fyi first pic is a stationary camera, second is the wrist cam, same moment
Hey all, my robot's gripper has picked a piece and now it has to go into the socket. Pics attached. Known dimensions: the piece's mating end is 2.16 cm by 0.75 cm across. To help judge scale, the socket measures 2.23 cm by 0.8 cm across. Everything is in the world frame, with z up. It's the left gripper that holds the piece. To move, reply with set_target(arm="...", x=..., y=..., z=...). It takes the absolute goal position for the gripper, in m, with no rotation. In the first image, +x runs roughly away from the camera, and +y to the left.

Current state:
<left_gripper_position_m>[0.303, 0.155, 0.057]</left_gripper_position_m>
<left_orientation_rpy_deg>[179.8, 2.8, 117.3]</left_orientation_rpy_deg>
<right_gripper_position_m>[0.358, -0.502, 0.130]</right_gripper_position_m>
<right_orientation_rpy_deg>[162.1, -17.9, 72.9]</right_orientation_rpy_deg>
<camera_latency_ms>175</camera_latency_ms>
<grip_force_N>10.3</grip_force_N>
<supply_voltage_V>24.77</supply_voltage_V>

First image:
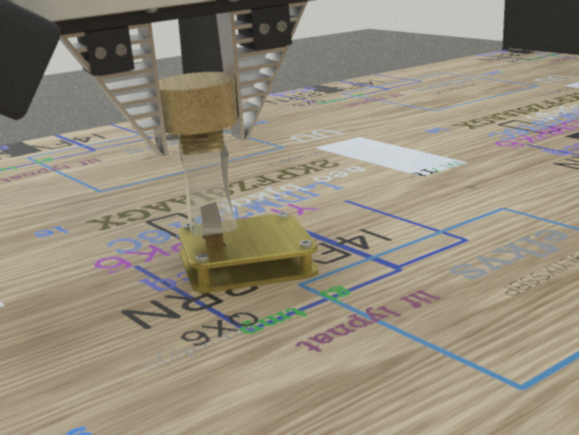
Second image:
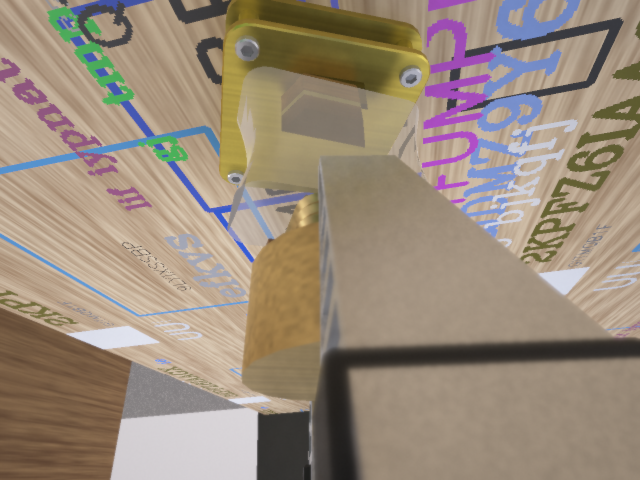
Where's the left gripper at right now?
[0.303, 0.155, 0.057]

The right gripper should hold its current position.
set_target(arm="right", x=0.358, y=-0.502, z=0.130)
